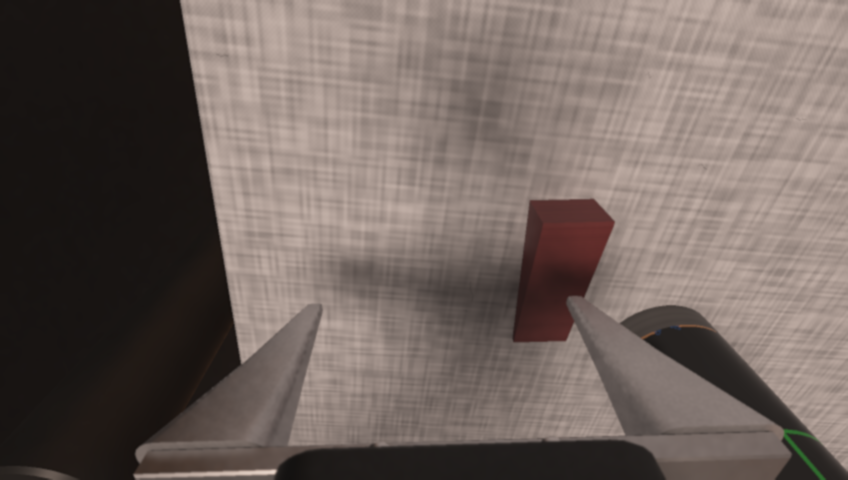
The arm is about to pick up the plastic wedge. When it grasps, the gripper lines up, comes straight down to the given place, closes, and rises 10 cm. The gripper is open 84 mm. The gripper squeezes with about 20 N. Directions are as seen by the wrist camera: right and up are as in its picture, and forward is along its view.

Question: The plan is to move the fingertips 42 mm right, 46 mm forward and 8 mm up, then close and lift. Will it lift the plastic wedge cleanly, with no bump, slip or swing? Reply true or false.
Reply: true

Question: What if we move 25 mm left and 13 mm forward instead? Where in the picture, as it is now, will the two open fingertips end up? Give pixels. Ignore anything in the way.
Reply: (266, 301) and (489, 295)

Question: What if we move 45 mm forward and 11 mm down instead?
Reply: (348, 315) and (532, 309)

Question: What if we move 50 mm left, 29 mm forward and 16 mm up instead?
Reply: (218, 257) and (421, 251)

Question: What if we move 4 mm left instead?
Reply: (310, 307) and (555, 300)
